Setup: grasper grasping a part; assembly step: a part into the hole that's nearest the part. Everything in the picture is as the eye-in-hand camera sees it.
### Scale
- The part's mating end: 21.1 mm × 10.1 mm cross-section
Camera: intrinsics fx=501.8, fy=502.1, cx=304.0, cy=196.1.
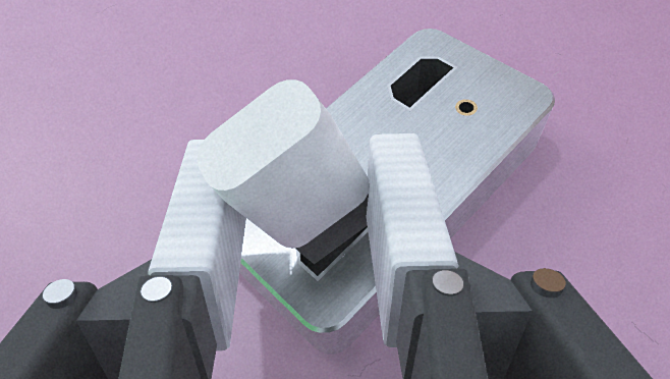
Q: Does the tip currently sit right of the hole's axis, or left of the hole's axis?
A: right
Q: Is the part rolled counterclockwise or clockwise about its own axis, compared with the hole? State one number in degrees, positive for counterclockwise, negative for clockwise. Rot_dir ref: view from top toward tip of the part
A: -15
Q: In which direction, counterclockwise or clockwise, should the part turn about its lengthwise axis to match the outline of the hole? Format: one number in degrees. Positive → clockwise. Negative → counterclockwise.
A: -15
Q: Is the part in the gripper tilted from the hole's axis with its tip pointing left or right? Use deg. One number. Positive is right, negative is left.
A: +15
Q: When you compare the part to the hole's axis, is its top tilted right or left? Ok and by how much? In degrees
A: 15° left
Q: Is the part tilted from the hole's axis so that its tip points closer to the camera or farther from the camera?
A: farther
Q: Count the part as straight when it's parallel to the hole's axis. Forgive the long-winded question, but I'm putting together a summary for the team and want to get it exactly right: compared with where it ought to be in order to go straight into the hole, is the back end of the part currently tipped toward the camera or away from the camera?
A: Toward
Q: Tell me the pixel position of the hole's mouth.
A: [332, 236]
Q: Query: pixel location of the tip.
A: [337, 225]
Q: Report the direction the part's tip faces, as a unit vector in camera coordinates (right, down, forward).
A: [0.36, 0.40, 0.84]
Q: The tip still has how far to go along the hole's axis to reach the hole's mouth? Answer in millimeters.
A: 5.5 mm
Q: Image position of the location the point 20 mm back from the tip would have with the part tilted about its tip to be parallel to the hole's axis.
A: [331, 184]
